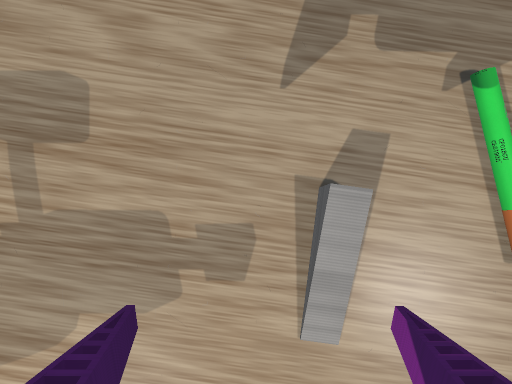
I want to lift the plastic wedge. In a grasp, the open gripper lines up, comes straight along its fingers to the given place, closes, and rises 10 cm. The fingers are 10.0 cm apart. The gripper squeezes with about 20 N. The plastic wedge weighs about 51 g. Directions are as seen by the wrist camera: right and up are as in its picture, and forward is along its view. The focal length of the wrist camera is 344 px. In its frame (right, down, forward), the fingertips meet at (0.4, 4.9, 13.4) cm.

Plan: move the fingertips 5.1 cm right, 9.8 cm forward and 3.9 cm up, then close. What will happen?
It's held firmly, and lifts cleanly.
